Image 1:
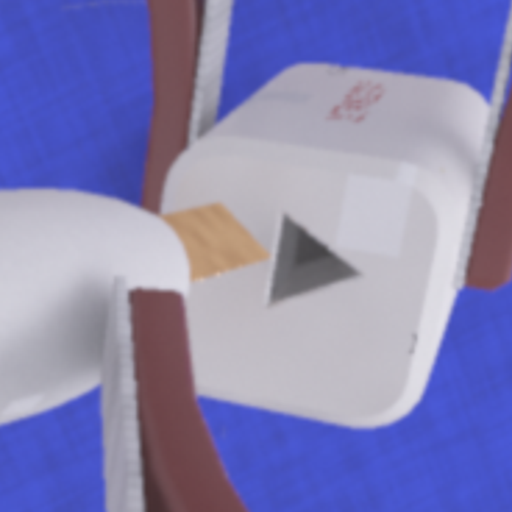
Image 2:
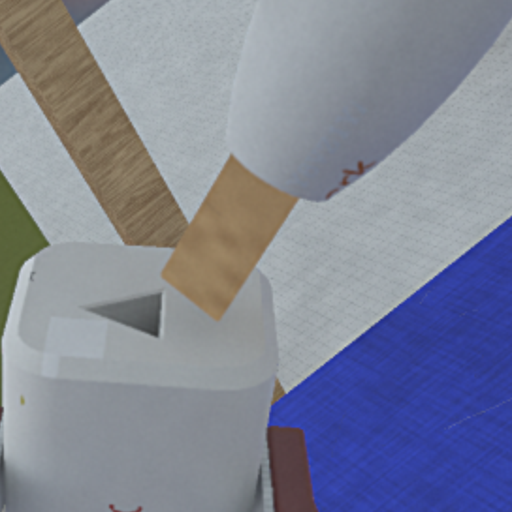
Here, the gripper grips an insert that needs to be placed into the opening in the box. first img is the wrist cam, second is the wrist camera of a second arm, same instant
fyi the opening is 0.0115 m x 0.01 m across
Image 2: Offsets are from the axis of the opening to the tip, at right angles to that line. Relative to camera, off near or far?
Near
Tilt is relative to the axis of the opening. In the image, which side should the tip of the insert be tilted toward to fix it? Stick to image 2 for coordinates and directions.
Right
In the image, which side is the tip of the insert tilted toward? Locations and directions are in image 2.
Left
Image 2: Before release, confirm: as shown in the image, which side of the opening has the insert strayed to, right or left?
Right
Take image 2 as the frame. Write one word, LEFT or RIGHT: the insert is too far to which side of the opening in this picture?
RIGHT
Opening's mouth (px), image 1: [302, 265]
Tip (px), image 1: [234, 245]
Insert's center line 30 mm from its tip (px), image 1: [69, 287]
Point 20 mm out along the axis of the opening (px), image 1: [271, 311]
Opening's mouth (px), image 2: [135, 310]
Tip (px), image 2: [198, 294]
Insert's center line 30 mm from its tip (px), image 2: [338, 70]
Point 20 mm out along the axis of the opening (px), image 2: [146, 158]
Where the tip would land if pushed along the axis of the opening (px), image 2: [194, 323]
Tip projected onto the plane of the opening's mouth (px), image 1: [241, 237]
